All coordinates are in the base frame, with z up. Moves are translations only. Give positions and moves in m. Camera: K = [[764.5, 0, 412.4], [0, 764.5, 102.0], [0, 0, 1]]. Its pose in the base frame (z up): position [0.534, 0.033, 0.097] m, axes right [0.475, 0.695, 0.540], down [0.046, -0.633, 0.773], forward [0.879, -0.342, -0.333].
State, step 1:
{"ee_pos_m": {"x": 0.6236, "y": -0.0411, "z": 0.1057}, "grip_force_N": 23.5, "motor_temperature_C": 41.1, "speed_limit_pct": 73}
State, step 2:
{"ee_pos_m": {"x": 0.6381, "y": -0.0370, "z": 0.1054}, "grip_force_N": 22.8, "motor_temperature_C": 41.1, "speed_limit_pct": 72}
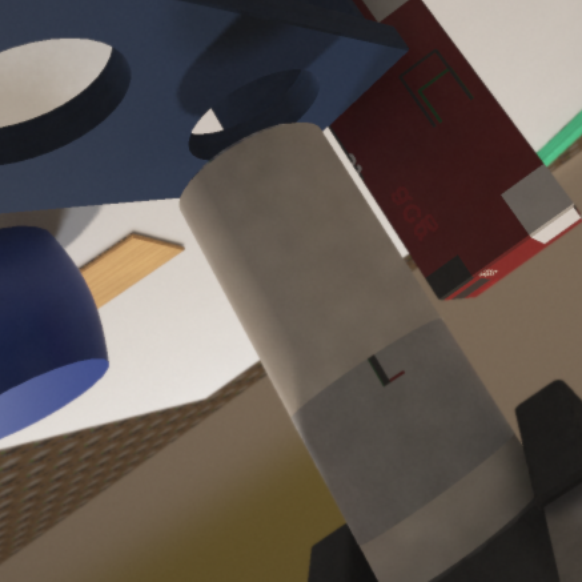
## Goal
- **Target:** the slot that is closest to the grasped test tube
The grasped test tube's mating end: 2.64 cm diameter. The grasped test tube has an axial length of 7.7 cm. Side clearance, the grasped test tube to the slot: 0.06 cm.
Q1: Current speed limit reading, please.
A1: 72%

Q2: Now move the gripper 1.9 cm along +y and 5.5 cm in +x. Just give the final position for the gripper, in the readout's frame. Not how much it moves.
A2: {"x": 0.6931, "y": -0.0180, "z": 0.1054}

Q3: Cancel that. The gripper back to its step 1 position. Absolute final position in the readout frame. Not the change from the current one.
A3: {"x": 0.6236, "y": -0.0411, "z": 0.1057}
